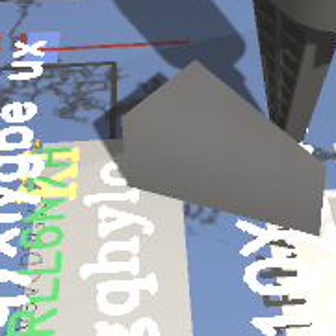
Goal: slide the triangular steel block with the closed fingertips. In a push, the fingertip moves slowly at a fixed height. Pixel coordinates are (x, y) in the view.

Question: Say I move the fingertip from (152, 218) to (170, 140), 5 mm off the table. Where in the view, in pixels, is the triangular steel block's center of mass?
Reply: (211, 146)

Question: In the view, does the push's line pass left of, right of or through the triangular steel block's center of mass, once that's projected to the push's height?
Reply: Left of it

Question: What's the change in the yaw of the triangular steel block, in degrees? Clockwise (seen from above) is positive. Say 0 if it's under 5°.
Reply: 50
